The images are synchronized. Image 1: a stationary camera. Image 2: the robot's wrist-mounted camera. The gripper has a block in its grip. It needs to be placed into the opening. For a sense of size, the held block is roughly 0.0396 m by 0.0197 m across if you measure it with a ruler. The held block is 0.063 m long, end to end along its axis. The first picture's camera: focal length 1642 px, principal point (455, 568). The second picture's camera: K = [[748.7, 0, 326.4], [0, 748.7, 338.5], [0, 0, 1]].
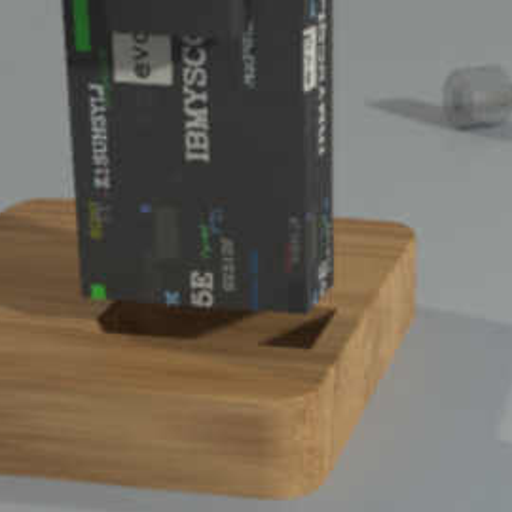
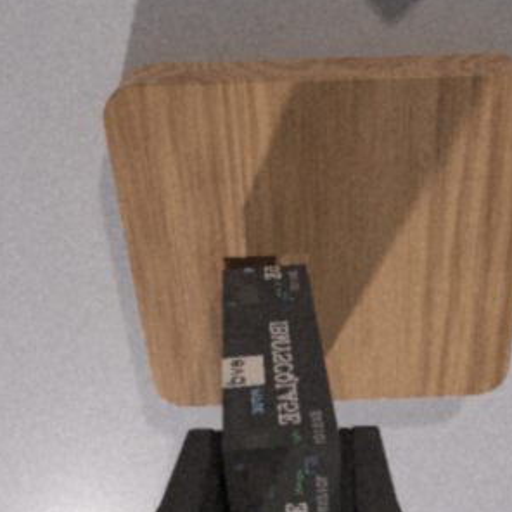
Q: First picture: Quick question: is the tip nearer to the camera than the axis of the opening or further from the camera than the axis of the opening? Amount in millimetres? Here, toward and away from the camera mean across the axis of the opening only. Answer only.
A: nearer, 0.1 mm
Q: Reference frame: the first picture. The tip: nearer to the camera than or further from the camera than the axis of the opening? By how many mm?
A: nearer, 0.1 mm
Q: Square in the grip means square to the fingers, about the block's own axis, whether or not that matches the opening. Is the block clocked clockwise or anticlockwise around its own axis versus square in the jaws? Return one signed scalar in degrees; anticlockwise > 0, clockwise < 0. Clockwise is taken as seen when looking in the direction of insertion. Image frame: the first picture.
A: 0
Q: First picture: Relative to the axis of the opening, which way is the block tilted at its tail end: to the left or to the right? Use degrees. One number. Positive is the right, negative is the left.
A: +1
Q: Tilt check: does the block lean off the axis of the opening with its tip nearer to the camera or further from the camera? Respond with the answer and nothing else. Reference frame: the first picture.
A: nearer
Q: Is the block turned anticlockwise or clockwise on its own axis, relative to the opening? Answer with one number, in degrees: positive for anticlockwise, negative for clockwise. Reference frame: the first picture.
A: 0
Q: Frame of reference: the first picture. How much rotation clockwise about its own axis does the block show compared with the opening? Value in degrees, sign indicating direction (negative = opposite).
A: 0
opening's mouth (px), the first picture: (213, 319)
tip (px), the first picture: (210, 291)
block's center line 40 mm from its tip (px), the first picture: (202, 53)
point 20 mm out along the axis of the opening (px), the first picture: (207, 208)
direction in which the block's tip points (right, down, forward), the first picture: [-0.03, 0.91, 0.42]
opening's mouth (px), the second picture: (271, 326)
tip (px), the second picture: (269, 336)
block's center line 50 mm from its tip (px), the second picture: (283, 477)
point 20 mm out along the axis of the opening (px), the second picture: (269, 372)
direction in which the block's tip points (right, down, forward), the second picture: [-0.12, -0.55, 0.83]
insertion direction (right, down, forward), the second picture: [-0.04, -0.56, 0.83]
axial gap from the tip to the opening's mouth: 5.3 mm
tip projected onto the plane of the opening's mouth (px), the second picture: (270, 325)
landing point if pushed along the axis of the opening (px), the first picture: (211, 319)
